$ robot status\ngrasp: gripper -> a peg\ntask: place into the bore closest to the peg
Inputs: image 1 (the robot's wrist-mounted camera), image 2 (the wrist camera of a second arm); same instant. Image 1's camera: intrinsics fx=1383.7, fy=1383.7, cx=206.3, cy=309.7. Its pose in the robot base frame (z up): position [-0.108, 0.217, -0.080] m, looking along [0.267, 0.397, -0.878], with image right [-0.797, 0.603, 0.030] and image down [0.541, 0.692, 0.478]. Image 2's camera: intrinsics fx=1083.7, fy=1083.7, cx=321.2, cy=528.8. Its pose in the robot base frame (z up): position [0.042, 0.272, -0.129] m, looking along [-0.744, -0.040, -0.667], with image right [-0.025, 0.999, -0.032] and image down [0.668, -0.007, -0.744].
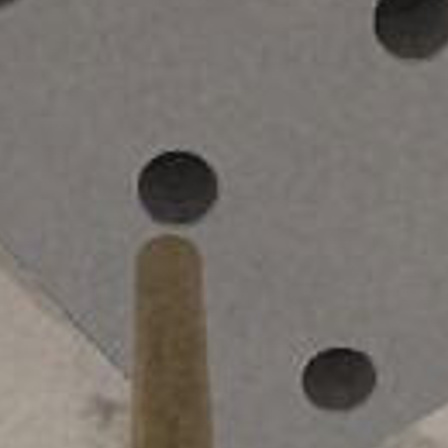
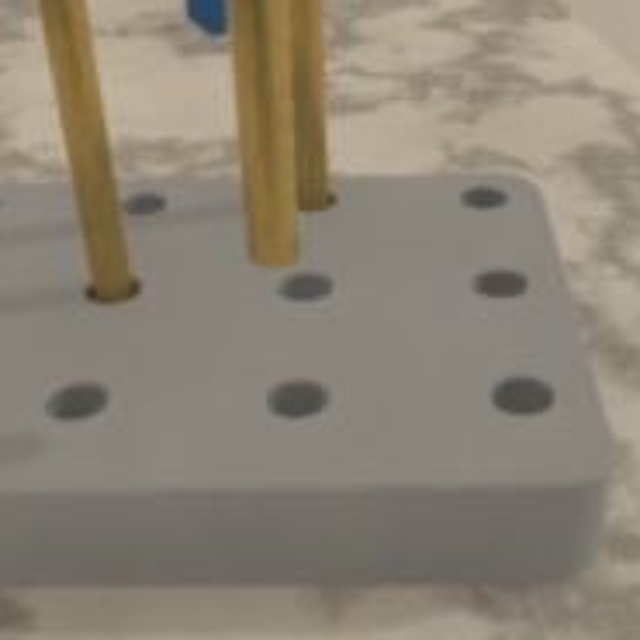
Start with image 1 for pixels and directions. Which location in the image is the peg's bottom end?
[168, 265]
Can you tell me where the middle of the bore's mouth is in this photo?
[177, 189]
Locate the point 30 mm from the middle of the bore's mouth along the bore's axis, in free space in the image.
[181, 334]
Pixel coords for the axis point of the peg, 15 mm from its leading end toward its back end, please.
[170, 350]
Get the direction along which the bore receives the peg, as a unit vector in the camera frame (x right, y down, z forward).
[-0.03, -0.48, 0.88]
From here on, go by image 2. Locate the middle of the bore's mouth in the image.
[296, 397]
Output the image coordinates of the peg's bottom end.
[273, 255]
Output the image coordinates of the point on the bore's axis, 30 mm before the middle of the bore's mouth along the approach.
[284, 177]
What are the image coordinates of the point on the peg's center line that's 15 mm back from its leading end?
[265, 130]
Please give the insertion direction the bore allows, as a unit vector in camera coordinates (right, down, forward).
[0.03, 0.74, 0.67]
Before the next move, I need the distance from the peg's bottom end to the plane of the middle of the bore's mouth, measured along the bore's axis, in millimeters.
20.3
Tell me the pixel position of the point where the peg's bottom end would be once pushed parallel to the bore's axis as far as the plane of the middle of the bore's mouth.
[283, 397]
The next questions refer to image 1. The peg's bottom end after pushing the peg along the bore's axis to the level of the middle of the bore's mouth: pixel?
[167, 176]
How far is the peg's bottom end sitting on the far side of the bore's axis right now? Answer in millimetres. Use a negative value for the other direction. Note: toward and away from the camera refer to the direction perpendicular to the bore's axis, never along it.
-1.5
